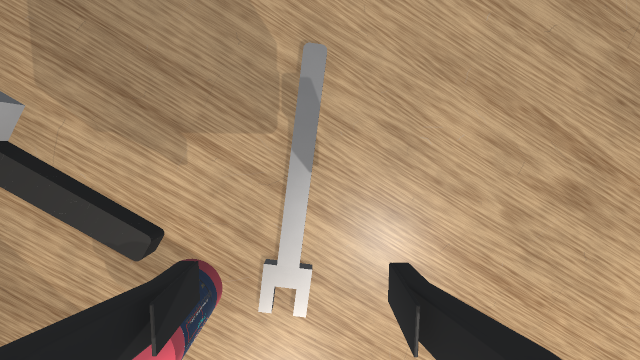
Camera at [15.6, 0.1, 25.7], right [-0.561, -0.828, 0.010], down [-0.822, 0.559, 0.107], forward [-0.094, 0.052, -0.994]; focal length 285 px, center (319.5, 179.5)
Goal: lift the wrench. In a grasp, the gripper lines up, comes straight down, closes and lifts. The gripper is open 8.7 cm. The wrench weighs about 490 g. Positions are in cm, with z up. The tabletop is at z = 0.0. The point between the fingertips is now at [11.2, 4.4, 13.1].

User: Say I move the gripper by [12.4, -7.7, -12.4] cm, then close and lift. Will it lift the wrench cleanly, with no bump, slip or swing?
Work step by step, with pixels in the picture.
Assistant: Open fingertips: [245, 45] and [349, 47]
Their height above the table: 0.7 cm
Way in: clear.
The fingers overlap it by 0.4 cm from their tips.
Width at the pads: 1.9 cm
Once gripped, the pads press on it head-on.
Weight: about 490 g
Center of mass: [297, 197], 12.6 cm horizontally from the middle of where it's gripped
That's more twist than the pads can resist.
Answer: No.

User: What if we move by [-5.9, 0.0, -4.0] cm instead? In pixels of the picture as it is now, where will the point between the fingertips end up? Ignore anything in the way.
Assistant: [353, 326]
